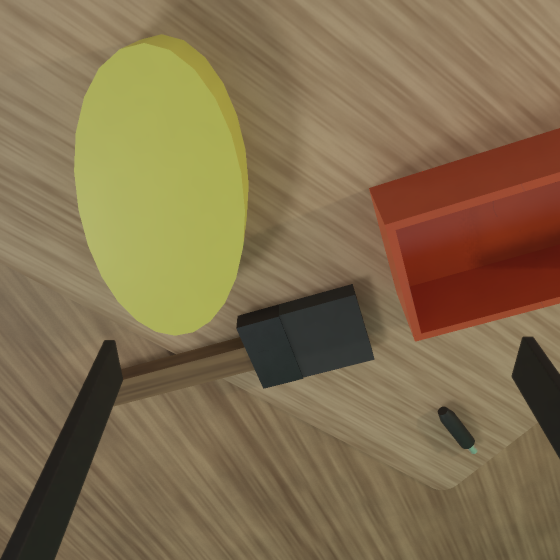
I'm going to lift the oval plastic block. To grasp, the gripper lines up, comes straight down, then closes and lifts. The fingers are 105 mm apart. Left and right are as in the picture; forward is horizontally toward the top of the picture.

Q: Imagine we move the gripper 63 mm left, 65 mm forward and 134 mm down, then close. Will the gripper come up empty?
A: Yes.
